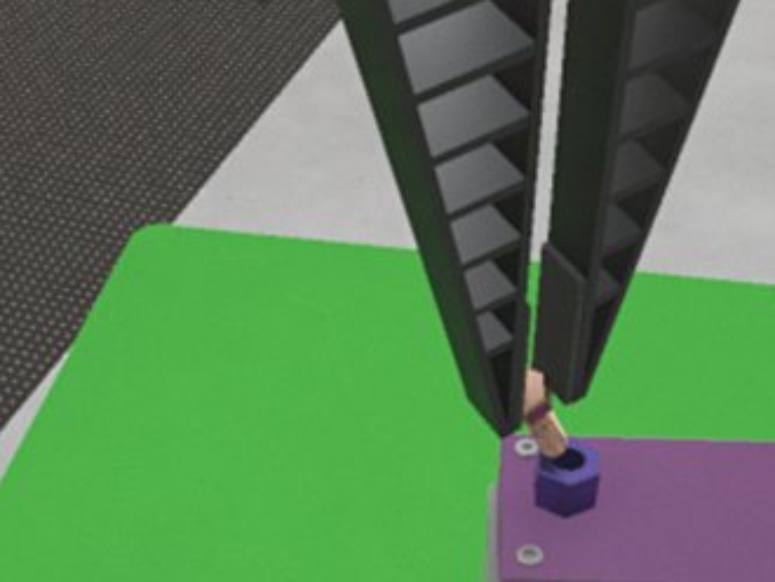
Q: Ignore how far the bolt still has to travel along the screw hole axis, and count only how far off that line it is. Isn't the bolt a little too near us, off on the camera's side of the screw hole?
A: No
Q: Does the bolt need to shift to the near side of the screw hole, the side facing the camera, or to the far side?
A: near
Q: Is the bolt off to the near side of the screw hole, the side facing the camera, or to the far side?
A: far
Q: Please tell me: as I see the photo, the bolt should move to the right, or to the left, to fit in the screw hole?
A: To the right
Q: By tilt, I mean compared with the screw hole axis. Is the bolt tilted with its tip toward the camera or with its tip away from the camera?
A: It's tilted 25° with its tip away from the camera.
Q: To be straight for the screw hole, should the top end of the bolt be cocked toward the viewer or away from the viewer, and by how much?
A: Away from the viewer, 25°
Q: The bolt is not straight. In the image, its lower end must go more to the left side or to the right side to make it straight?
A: left
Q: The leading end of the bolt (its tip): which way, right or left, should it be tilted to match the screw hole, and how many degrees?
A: Left, 15°
